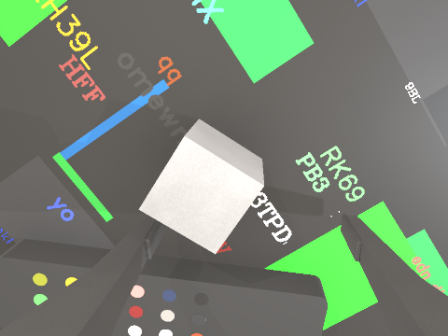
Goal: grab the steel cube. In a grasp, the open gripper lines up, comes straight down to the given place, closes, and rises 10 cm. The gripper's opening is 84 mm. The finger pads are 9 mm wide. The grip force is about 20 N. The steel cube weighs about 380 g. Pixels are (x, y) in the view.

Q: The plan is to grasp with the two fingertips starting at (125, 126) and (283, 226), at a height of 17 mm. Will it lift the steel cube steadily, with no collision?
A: Yes.
